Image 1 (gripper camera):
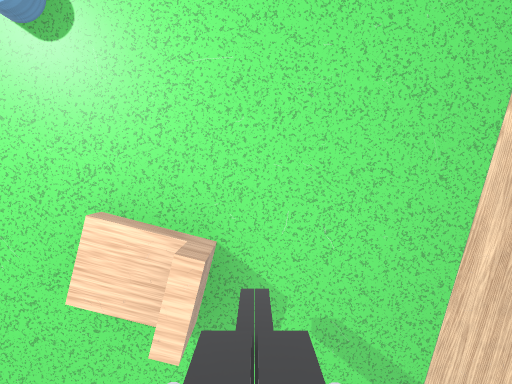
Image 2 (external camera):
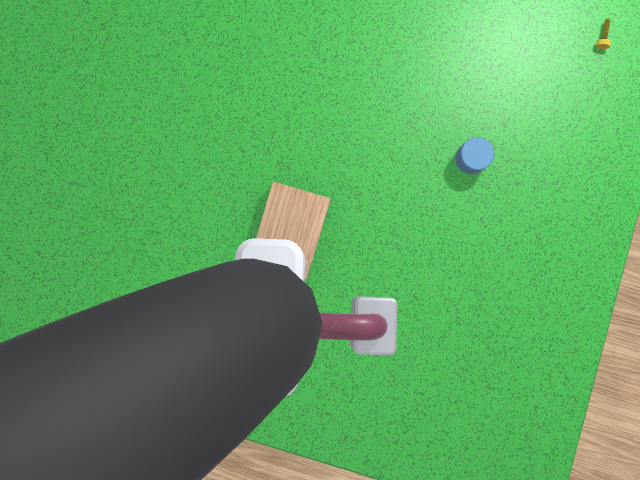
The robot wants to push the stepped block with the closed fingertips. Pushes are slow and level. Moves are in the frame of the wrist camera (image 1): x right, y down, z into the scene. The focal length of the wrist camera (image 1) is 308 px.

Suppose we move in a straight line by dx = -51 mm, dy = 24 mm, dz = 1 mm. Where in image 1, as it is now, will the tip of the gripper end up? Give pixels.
[154, 343]

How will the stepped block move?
It slides, and turns clockwise by about 30° (seen from above).

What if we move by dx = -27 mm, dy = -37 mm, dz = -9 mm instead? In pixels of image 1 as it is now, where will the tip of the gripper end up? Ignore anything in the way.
[198, 226]

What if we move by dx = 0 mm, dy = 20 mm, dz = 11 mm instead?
[254, 327]

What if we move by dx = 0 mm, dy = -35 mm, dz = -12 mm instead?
[254, 231]

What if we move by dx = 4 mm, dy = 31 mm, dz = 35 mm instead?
[261, 327]

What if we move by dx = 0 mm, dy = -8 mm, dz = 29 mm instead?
[254, 267]

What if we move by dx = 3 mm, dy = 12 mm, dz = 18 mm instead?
[260, 307]
